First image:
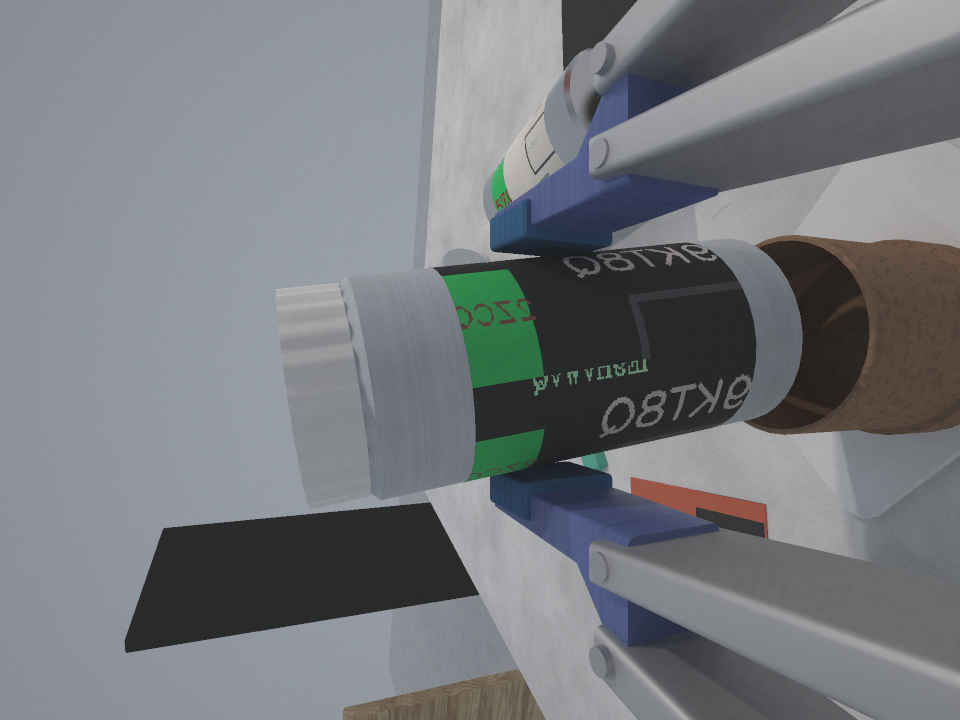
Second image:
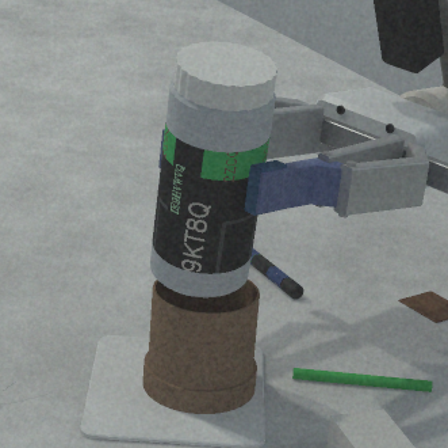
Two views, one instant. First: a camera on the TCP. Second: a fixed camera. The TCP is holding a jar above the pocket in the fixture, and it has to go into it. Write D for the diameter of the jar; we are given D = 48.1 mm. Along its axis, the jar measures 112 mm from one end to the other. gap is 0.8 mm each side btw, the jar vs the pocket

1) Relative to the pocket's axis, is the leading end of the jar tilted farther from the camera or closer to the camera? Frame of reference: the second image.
farther
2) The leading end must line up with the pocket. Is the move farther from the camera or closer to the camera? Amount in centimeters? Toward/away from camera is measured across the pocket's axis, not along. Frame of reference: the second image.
farther, 0.19 cm
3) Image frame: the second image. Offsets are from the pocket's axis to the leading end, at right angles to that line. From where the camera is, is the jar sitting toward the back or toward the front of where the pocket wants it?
front
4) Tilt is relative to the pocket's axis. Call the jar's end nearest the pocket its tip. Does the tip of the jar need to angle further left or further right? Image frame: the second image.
Further right
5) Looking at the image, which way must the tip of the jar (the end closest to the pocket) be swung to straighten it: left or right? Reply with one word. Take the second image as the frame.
right
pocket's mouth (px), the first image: (773, 335)
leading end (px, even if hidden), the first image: (730, 329)
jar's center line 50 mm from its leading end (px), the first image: (561, 356)
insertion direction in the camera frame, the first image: [0.93, 0.00, 0.36]
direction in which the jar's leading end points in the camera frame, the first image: [0.95, -0.15, 0.28]
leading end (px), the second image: (198, 271)
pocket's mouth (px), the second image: (206, 289)
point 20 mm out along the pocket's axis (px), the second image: (209, 252)
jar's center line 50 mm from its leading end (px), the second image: (210, 182)
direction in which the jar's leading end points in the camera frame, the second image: [-0.13, 0.86, 0.49]
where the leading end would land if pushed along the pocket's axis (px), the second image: (197, 290)
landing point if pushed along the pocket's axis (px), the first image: (760, 330)
